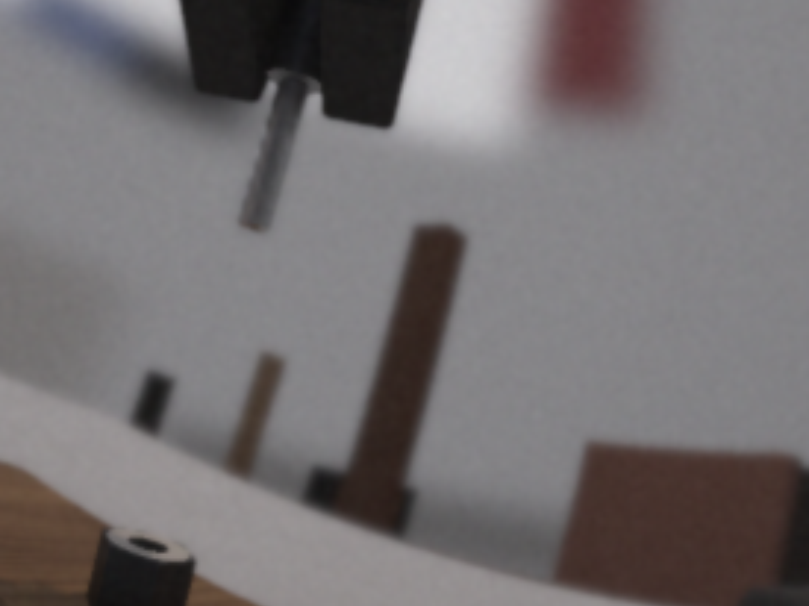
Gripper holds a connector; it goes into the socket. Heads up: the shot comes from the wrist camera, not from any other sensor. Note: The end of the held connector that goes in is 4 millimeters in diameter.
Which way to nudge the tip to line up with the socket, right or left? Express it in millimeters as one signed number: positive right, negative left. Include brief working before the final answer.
Tip at (252, 230), socket at (148, 544)
Gap along the axis ≈ 37.2 mm
Pushed straight in, it lands at (168, 552)
Its miss has a component of 20.6 px right
Scale that way ≈ 9.53 px/mm
Offset = 20.6 / 9.53 = 2.2 mm
So: -2.2
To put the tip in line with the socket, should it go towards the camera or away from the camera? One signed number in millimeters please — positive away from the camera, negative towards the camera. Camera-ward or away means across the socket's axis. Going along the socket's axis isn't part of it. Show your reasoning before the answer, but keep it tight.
Tip at (252, 230), socket at (148, 544)
Gap along the axis ≈ 37.2 mm
Pushed straight in, it lands at (168, 552)
Its miss has a component of 2.4 px towards the camera
Scale that way ≈ 2.6 px/mm
Offset = 2.4 / 2.6 = 0.9 mm
So: 0.9
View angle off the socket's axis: 73 degrees
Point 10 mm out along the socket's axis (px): (169, 462)
